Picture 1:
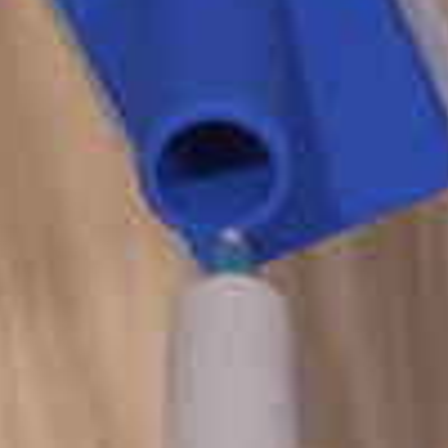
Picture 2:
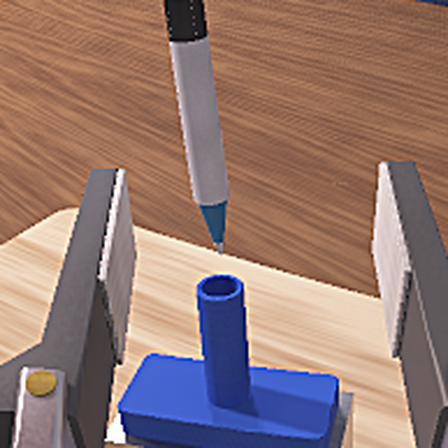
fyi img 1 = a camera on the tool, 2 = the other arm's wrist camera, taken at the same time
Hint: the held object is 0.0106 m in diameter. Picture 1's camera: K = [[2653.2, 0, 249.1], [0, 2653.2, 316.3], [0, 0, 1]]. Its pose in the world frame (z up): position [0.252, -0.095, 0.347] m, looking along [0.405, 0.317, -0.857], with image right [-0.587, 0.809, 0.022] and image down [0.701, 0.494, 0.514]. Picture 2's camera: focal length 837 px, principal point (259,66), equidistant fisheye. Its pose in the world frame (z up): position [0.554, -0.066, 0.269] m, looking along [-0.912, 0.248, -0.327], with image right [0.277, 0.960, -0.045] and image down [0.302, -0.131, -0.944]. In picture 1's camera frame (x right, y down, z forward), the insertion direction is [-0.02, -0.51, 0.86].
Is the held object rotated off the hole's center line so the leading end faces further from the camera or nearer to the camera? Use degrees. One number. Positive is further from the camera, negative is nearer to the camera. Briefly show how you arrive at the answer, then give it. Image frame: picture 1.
Leading end at (230,232)
30 mm back along its center line: (231,389)
If it were straight, that would be at (236,413)
The difference has a component of 23.2 px nearer to the camera
At about 10.4 px/mm, that's 23.2 / 10.4 = 2.2 mm
Its rear end leans asin(2.2 / 30) = 4° that way, so its leading end points further from the camera
=> 4
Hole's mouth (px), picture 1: (215,173)
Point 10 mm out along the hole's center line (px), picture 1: (216,225)
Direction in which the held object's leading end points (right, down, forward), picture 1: [-0.01, -0.45, 0.89]
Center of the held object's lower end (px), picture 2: (220,254)
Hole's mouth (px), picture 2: (219,286)
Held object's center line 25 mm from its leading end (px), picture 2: (209,179)
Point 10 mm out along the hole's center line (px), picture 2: (217,259)
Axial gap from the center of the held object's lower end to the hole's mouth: 11.0 mm
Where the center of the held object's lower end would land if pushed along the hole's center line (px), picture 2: (223,285)
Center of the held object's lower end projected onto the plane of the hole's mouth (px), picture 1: (228,175)
